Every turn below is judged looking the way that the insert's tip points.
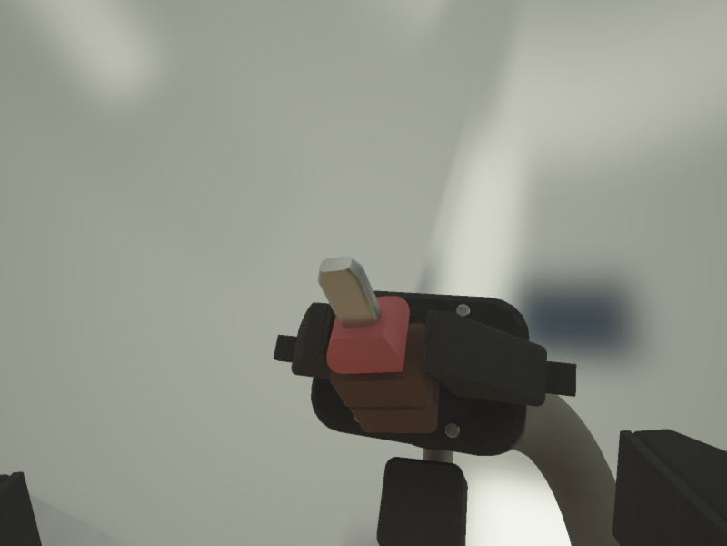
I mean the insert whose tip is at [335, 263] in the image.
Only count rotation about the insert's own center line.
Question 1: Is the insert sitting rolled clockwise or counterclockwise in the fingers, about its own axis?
clockwise
